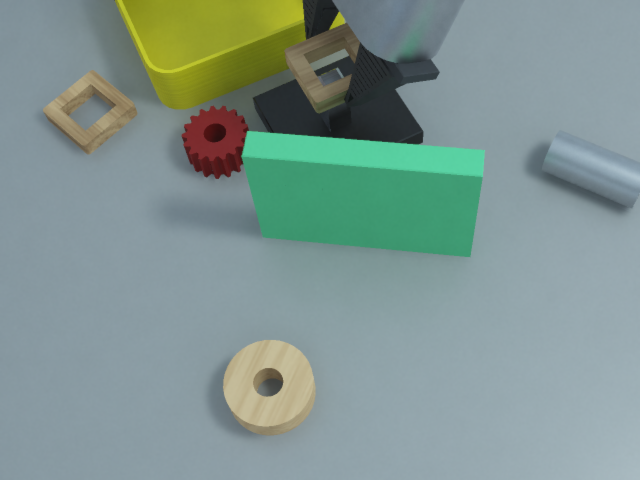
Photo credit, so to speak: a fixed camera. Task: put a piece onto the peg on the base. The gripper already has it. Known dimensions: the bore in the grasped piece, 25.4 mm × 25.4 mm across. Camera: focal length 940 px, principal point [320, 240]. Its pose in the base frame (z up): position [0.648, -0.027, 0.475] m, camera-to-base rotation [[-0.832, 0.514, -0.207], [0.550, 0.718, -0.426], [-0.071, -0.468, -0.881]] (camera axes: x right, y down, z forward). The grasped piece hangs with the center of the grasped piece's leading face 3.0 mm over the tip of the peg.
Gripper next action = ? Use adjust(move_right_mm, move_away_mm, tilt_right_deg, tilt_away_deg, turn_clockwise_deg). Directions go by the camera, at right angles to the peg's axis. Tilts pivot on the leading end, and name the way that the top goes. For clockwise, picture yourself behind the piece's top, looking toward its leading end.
adjust(-1.9, -1.6, 0, 0, 0)
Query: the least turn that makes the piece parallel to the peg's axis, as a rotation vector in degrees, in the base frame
[0, 0, 0]
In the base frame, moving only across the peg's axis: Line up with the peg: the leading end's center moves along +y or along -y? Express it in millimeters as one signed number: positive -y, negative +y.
-0.4
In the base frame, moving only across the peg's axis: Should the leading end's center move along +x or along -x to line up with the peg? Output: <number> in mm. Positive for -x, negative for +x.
-2.4
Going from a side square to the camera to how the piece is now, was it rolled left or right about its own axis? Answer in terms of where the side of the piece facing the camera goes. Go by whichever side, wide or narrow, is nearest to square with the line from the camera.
right
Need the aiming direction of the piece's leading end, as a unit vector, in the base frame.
[0.00, 0.00, -1.00]
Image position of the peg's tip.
[332, 78]
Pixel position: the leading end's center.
[334, 72]
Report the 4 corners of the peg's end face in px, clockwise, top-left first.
[320, 75], [335, 69], [343, 81], [327, 88]
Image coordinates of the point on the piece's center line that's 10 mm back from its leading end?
[333, 61]
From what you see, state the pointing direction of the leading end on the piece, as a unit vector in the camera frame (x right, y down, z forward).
[0.07, 0.47, 0.88]
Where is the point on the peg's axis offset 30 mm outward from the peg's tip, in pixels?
[328, 44]
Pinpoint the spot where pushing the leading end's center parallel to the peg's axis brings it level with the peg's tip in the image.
[335, 76]
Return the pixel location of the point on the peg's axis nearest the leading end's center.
[331, 75]
